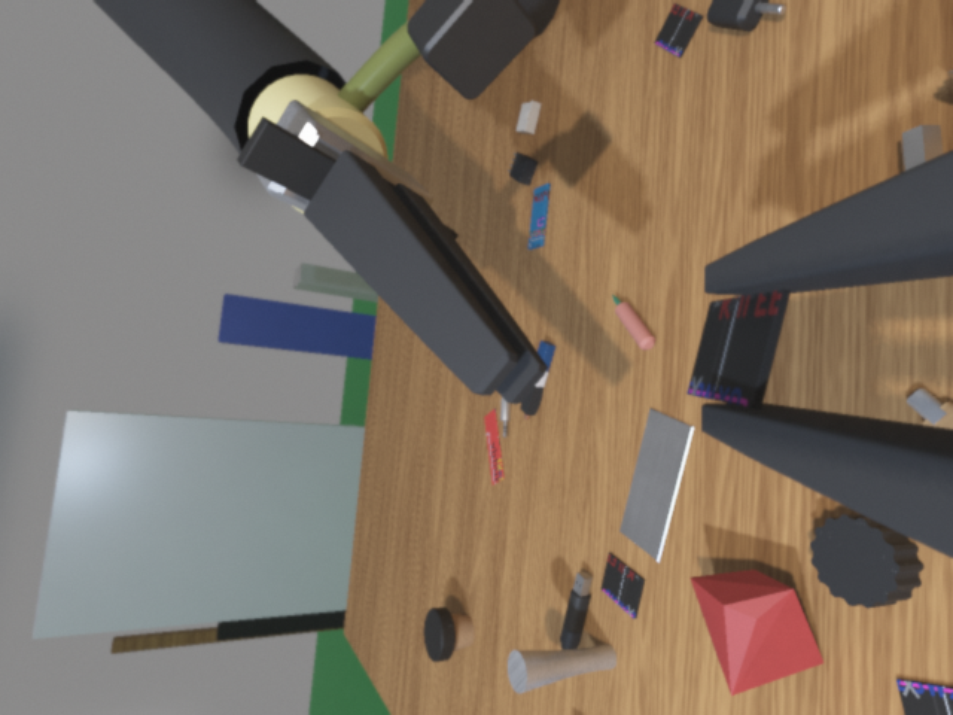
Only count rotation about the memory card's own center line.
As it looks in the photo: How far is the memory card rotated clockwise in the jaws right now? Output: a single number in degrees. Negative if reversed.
13
